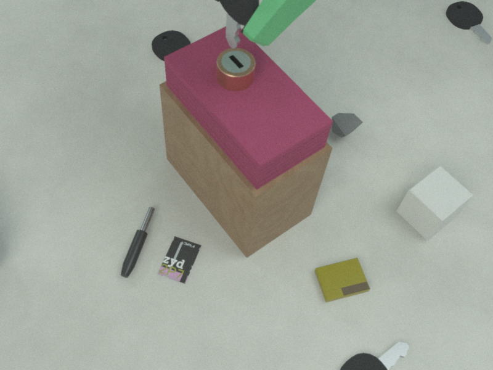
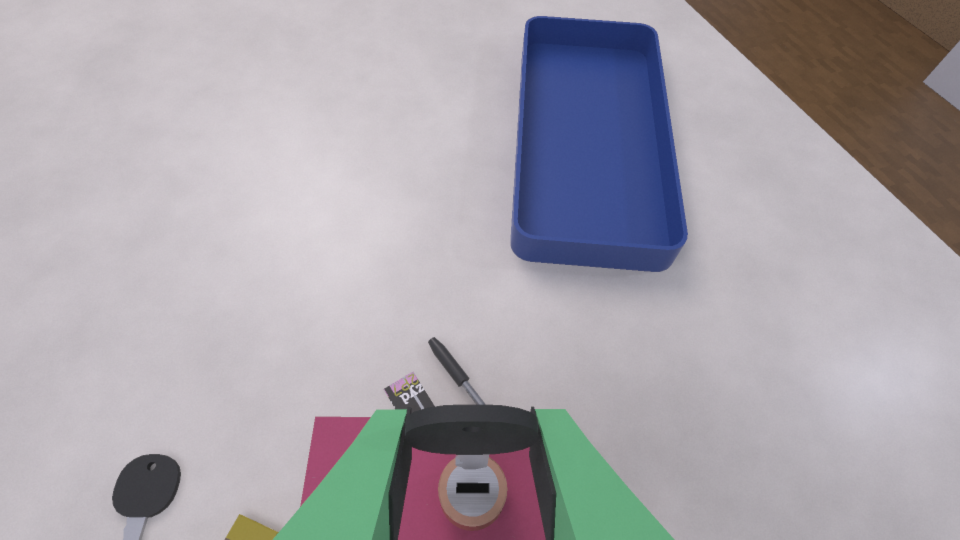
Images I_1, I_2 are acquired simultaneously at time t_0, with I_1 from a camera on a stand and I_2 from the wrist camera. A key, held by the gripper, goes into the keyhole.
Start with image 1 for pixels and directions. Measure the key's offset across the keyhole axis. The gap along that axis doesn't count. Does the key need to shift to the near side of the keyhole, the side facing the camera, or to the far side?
far
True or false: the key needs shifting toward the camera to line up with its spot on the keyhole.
False
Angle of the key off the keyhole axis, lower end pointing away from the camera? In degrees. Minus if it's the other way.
0.0
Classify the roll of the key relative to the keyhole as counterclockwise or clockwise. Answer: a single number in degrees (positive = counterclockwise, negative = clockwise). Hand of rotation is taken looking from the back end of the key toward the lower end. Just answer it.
+0.8
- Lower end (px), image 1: x=232, y=46
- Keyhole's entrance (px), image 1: x=236, y=61
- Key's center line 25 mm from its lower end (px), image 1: x=235, y=6
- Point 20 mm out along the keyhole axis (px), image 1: x=238, y=32
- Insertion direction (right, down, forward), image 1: [-0.06, 0.51, 0.86]
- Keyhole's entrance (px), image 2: x=472, y=488
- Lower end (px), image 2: x=469, y=464
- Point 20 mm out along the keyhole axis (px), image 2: x=473, y=474
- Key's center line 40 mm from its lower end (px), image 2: x=472, y=422
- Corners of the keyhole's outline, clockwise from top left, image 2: x=456, y=482, x=489, y=482, x=489, y=493, x=456, y=493
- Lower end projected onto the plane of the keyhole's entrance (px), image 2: x=469, y=475
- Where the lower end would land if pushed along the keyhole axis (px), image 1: x=231, y=65
